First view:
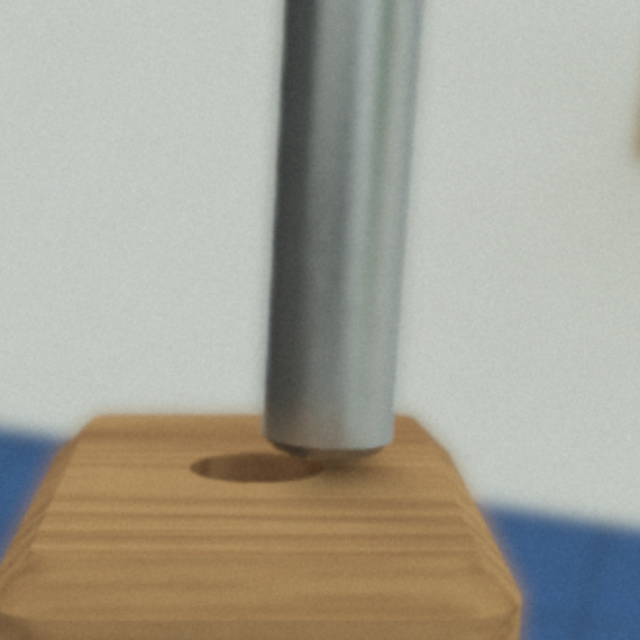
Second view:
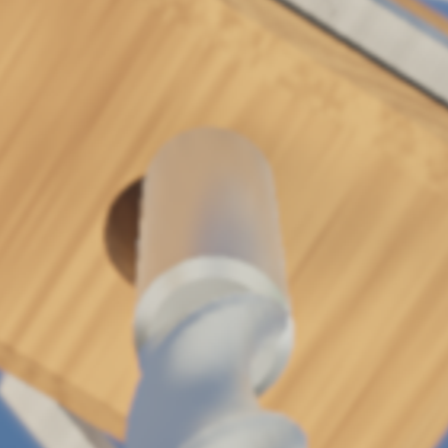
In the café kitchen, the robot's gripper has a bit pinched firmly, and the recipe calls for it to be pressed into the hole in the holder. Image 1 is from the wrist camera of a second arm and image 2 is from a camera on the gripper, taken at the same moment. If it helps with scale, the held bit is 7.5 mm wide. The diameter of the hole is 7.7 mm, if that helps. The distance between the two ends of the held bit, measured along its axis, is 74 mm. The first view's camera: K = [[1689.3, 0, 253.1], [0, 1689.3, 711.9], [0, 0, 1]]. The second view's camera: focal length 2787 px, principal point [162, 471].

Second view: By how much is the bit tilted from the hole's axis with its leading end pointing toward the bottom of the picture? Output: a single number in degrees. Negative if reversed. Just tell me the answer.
+2
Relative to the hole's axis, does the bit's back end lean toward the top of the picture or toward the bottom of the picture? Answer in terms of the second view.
Up
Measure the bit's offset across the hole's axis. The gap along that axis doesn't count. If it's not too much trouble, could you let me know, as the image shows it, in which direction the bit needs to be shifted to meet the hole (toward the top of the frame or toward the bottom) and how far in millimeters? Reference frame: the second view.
Toward the bottom of the frame, 3.1 mm
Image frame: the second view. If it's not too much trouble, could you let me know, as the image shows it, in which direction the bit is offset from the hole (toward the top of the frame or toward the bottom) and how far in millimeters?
Toward the top of the frame, 3.1 mm
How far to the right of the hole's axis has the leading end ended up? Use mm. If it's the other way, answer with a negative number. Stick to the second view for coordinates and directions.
+2.4
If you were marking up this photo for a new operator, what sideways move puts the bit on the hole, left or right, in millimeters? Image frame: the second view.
Left, 2.4 mm
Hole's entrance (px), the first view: [257, 467]
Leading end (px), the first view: [325, 448]
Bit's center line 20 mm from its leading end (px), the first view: [349, 71]
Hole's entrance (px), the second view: [168, 234]
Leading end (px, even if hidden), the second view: [208, 188]
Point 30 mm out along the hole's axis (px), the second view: [149, 399]
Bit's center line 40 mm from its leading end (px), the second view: [214, 378]
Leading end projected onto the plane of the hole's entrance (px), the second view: [209, 182]
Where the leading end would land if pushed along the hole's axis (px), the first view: [325, 468]
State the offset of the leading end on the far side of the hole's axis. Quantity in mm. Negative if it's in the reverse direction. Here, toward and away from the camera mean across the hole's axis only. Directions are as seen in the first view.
-0.3
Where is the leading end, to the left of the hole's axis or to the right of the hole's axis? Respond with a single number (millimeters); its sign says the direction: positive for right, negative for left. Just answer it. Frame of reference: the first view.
+3.9
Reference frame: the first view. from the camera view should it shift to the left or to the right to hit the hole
to the left
